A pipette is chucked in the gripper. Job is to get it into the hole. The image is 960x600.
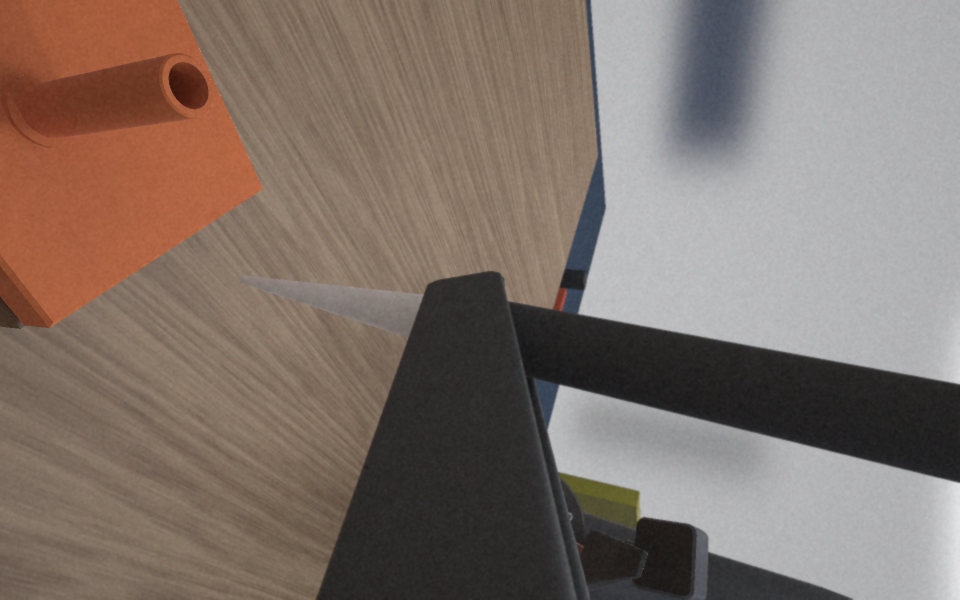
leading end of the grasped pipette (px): (243, 279)
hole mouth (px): (189, 85)
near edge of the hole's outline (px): (169, 83)
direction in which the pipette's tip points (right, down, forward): [-0.88, -0.16, 0.44]
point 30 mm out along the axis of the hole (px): (317, 62)
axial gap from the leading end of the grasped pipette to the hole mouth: 6.5 mm
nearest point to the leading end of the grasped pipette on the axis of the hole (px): (214, 81)
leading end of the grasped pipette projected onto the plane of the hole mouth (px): (219, 278)
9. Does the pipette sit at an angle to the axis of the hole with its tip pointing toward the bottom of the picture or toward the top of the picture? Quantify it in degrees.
up, 7°
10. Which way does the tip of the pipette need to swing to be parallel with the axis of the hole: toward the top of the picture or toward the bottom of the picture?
down
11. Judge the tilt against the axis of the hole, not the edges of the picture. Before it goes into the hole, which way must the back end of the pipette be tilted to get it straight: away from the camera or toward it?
The back end must be tilted 3° away from the camera.
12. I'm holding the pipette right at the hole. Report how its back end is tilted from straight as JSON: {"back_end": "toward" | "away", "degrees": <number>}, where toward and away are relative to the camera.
{"back_end": "toward", "degrees": 3}
